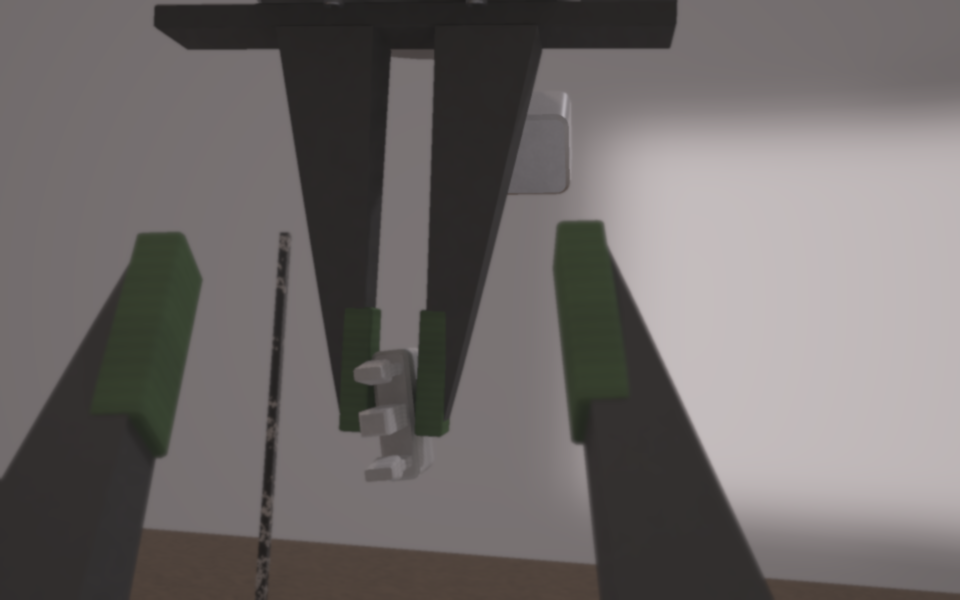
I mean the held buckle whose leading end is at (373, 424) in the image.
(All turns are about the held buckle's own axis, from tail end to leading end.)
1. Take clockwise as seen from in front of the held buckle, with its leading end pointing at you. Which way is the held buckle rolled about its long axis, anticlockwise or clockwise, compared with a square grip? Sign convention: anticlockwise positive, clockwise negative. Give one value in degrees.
9.0
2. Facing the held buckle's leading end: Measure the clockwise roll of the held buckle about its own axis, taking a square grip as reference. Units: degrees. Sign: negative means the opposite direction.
-9.0
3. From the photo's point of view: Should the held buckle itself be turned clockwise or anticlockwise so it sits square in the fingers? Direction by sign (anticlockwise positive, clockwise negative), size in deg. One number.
-9.0
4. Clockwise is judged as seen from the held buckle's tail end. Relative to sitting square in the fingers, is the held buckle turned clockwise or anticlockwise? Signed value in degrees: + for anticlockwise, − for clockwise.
-9.0
